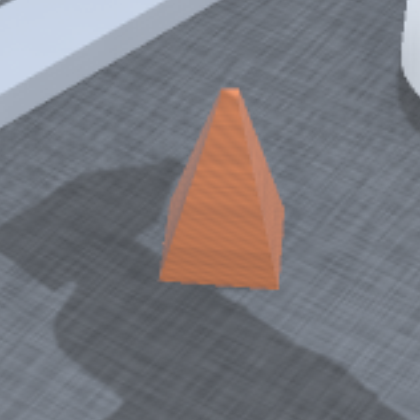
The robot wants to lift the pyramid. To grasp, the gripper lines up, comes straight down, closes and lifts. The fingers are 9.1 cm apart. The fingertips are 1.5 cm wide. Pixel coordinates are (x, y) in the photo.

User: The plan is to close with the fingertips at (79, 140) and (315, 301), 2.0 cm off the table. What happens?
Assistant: It slips out as the fingers close.
